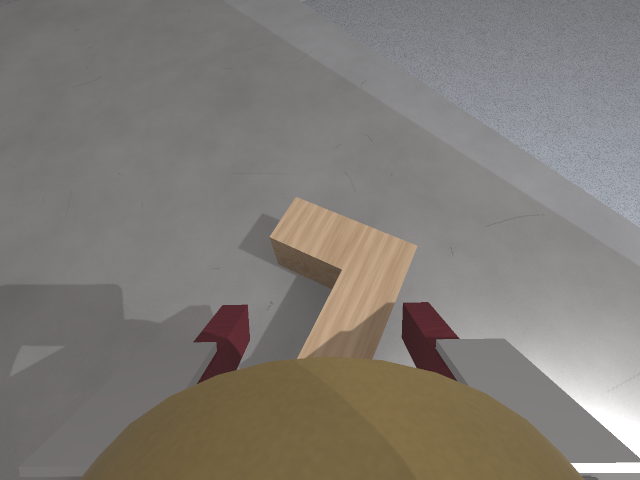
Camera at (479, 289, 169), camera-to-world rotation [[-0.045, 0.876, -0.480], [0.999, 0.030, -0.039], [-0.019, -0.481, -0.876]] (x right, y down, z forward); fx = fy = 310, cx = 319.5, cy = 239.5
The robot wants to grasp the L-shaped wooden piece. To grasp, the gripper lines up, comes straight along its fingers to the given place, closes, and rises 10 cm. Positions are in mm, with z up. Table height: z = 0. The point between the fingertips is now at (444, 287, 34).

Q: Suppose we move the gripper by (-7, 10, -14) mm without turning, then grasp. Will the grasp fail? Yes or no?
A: No

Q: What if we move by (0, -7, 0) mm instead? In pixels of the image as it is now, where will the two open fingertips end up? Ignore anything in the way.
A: (233, 319) and (384, 317)

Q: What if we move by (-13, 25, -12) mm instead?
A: (309, 302) and (445, 300)
